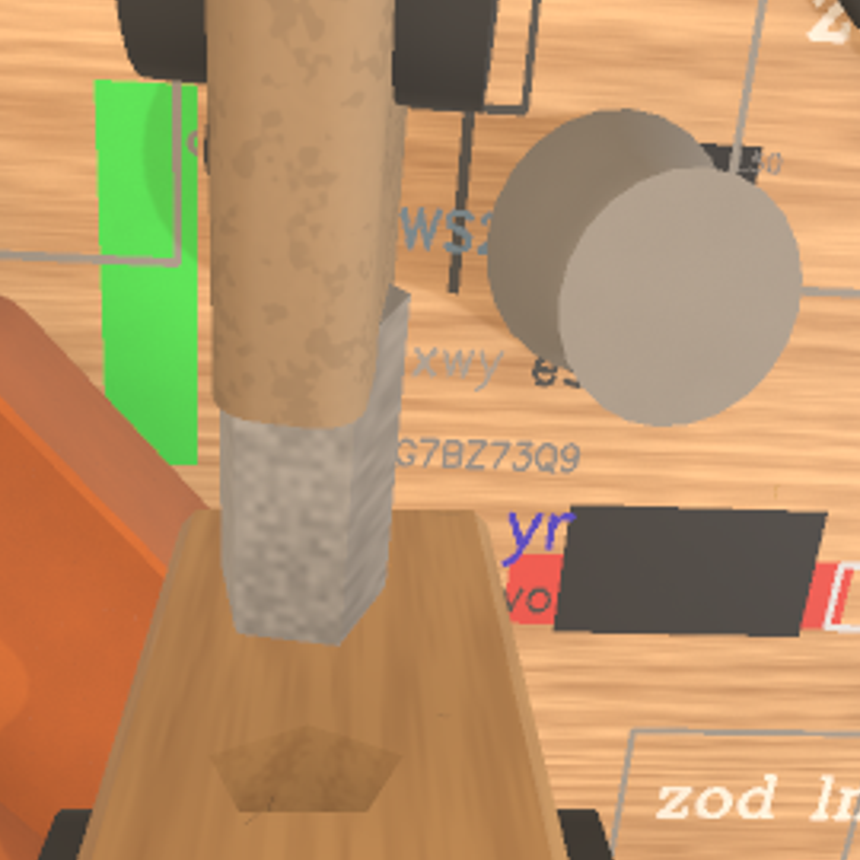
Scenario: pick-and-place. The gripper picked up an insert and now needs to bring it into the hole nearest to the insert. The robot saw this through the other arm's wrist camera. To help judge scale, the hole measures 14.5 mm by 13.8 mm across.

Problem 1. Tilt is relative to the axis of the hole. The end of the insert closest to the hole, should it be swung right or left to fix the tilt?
It should be swung right.

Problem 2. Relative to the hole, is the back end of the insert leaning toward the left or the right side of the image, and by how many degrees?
Toward the right side, 3 degrees

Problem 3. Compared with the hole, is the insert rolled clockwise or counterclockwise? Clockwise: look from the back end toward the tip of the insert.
clockwise

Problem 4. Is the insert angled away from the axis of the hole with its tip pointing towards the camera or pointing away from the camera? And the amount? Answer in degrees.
16° away

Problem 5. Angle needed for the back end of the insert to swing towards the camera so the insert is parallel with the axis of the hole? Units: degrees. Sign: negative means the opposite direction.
-16

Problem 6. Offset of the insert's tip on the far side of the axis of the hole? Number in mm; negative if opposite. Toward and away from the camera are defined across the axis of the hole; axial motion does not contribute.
9.8

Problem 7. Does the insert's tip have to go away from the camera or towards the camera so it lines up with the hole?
towards

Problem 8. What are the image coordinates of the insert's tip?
(298, 598)

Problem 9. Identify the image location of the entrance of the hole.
(305, 770)

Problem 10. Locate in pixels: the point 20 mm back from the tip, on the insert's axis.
(307, 350)

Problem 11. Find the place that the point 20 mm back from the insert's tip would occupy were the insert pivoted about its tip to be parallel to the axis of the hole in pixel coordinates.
(293, 321)

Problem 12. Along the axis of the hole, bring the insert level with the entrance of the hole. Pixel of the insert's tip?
(301, 712)
